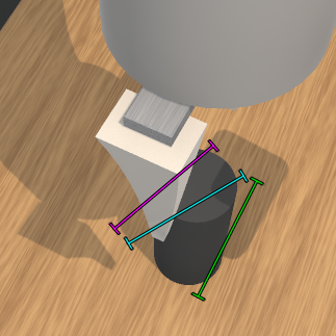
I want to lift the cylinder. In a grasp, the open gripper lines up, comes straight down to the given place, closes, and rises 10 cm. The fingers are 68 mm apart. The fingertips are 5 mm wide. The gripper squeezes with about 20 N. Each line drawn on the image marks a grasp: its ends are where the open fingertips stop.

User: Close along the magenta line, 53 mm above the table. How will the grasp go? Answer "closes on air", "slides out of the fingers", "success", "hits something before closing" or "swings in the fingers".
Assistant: slides out of the fingers
